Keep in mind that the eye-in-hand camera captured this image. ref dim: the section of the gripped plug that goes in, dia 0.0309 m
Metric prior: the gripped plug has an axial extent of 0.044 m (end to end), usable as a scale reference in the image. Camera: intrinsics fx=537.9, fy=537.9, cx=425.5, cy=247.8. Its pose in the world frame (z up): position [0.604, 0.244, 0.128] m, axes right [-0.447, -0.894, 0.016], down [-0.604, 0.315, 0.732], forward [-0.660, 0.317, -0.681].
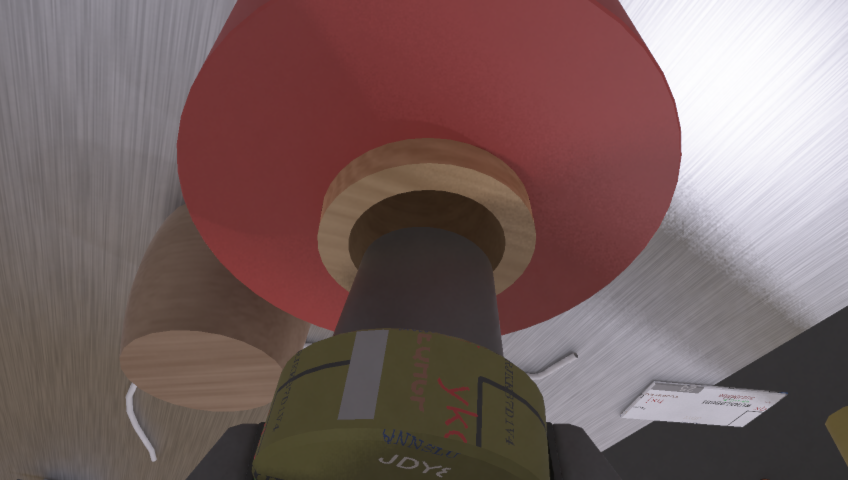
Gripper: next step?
Swing the gripped plug's rear end 6 degrees to the right, pivoting on its leading end. Move the gripped plug 4 mm nearer to the camera. Then push it straight in.

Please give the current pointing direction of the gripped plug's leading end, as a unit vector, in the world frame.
[-0.06, -0.09, -0.99]

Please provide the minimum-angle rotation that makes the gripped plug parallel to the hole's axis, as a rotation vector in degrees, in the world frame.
[5, -4, 0]

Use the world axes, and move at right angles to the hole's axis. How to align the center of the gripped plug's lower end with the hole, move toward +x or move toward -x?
+x

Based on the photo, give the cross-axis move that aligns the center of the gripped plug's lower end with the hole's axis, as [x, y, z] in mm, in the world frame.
[3.9, -2.0, 0.0]
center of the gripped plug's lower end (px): [426, 274]
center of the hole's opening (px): [427, 249]
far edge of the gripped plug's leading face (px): [427, 314]
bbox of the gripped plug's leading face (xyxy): [362, 226, 492, 314]
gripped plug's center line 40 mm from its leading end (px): [402, 474]
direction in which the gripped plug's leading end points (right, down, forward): [0.09, -0.72, 0.69]
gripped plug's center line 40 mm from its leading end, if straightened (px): [431, 477]
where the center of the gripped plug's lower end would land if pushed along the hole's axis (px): [426, 263]
